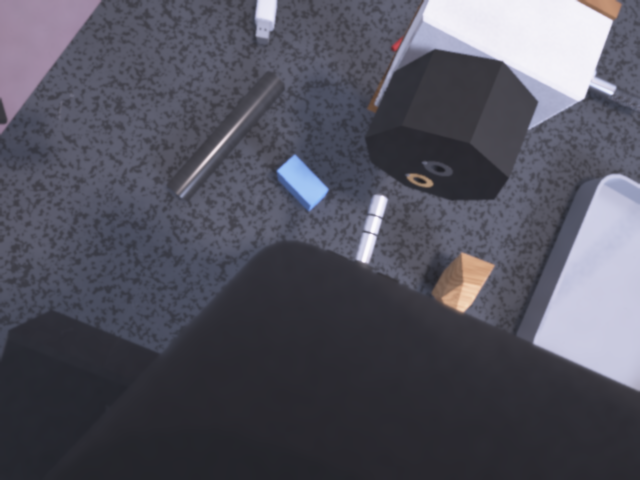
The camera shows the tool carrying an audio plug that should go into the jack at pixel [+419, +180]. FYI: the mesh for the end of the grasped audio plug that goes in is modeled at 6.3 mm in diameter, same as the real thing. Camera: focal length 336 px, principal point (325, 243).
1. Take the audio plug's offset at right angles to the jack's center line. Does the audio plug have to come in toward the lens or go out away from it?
out
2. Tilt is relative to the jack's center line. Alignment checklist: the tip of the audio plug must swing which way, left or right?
right
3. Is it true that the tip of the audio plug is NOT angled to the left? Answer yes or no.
no
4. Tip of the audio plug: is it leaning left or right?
Left.
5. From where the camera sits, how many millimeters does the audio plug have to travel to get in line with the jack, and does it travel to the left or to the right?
13 mm, to the right
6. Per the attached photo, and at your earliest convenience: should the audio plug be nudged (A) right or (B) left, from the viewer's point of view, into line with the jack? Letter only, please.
A
